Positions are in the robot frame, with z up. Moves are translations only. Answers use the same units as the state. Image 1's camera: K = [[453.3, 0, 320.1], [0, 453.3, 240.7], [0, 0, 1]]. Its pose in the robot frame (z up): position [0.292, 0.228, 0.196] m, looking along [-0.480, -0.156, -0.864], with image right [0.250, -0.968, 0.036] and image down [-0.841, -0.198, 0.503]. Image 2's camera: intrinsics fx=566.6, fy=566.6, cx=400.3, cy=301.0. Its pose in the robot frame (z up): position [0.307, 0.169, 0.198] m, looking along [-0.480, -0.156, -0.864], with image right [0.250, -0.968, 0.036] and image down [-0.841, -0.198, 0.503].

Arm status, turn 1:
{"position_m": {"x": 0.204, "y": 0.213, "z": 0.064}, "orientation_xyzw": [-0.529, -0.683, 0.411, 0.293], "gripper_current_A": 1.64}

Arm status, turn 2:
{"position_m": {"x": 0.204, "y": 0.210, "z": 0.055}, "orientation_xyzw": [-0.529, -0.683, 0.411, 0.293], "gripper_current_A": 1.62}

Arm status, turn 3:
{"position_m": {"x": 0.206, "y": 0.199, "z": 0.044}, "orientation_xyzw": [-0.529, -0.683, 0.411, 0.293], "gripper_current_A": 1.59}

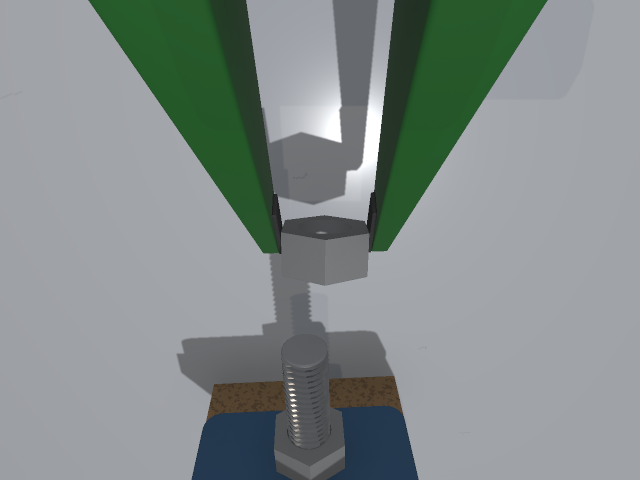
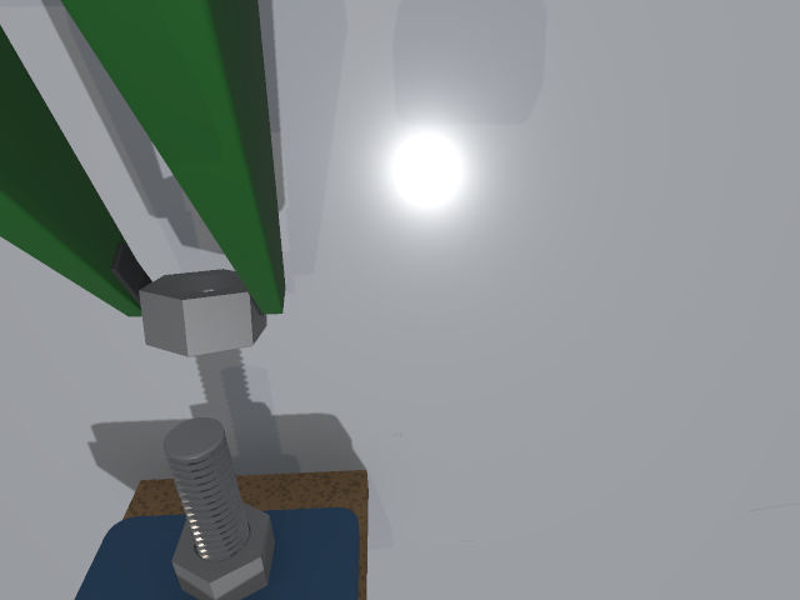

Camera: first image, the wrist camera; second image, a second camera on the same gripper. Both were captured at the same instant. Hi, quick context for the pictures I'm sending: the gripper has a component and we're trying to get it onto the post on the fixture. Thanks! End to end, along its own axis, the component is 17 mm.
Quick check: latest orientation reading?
[-0.529, -0.683, 0.411, 0.293]

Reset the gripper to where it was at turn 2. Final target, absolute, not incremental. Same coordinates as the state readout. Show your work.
Now at {"x": 0.206, "y": 0.199, "z": 0.044}
Move by {"x": -0.002, "y": 0.011, "z": 0.011}
x: 0.206 - 0.002 = 0.204
y: 0.199 + 0.011 = 0.210
z: 0.044 + 0.011 = 0.055
Final answer: {"x": 0.204, "y": 0.210, "z": 0.055}

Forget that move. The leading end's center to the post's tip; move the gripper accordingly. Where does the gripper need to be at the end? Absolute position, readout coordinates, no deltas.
{"x": 0.171, "y": 0.199, "z": 0.053}
